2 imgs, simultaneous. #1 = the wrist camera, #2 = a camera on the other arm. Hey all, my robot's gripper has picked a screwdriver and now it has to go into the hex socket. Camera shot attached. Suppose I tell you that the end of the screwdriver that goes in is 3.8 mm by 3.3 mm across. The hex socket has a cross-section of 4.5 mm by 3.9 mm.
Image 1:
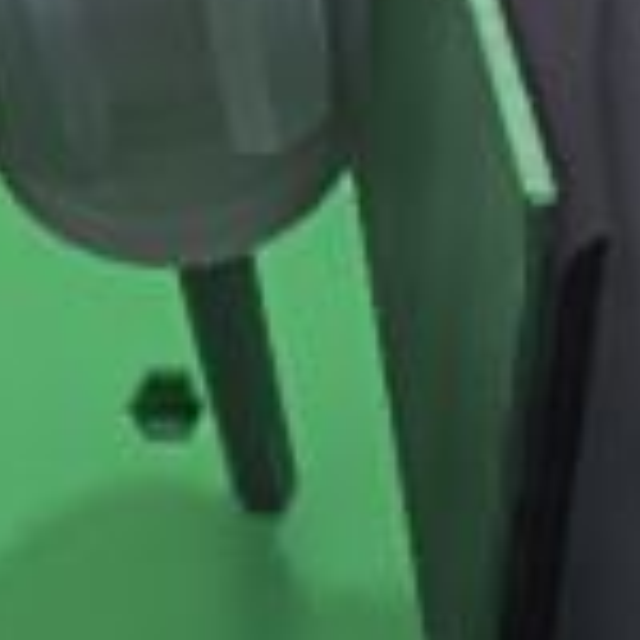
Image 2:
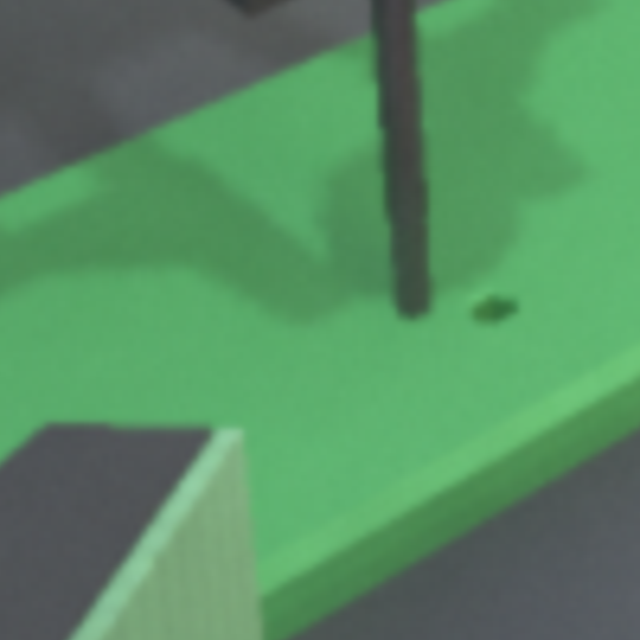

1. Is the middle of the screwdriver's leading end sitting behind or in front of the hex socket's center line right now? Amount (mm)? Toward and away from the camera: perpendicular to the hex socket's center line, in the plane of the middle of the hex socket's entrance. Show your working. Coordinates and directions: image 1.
Image 1: tip at (265, 486), hex socket at (166, 406)
Image 2: tip at (413, 308), hex socket at (491, 306)
Let g be the gap along the axis, d the offset away from image 1's camera, and s the offset to the right in image 1
s ≈ 5.5 mm
In image 1 it looks -4.2 mm out along the axis: 0.4 g + 0.92 d - 0.06 s = -4.2
In image 2 it looks 0.8 mm out along the axis: 0.79 g - 0.53 d - 0.32 s = 0.8
Solving: g = 0.3 mm, d = -4.3 mm
=> 4.3 mm in front

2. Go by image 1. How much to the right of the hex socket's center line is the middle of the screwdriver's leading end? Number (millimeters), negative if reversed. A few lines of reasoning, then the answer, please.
Tip at (265, 486), hex socket at (166, 406)
Gap along the axis ≈ 0.3 mm
Pushed straight in, it lands at (265, 488)
Its miss has a component of 95.5 px to the right
Scale that way ≈ 17.49 px/mm
Offset = 95.5 / 17.49 = 5.5 mm
=> 5.5

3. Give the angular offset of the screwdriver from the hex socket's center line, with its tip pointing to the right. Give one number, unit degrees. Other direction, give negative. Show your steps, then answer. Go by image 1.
Tip at (265, 486)
30 mm back along its center line: (202, 205)
If it were straight, that would be at (266, 206)
The difference has a component of 63.4 px to the left
At about 22.12 px/mm, that's 63.4 / 22.12 = 2.9 mm
Its top leans asin(2.9 / 30) = 6° that way, so its tip points to the right
=> 6
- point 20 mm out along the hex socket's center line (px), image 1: (152, 230)
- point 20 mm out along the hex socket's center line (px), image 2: (464, 125)
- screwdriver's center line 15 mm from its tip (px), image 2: (404, 169)
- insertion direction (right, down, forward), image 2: [0.03, 0.81, 0.59]
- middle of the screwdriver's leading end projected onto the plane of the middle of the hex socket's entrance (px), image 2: (414, 311)

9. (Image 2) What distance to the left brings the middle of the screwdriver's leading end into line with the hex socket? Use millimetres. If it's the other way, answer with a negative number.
-6.9
